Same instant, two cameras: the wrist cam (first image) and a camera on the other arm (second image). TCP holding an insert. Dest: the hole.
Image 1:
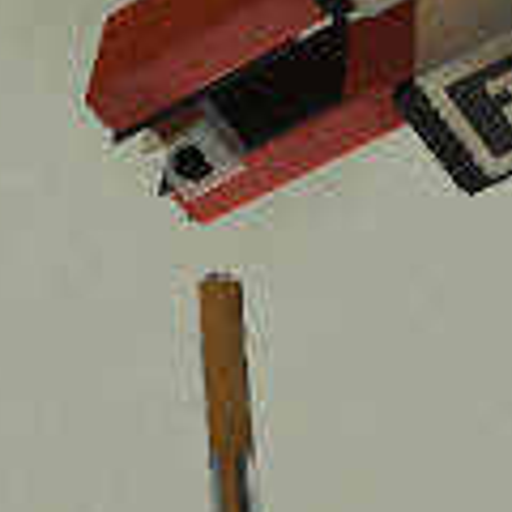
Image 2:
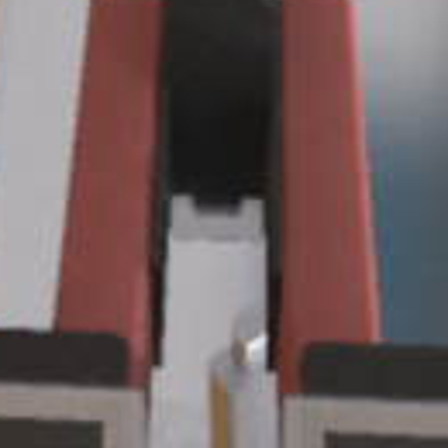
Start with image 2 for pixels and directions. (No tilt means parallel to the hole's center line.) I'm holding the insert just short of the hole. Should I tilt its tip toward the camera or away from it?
Toward the camera.
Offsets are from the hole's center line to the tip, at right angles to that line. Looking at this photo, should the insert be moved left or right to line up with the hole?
It should be moved left.
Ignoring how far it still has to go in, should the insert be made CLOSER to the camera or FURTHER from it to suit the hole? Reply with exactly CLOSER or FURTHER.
FURTHER
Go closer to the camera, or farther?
Farther.
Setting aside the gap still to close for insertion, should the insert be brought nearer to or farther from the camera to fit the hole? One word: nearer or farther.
farther
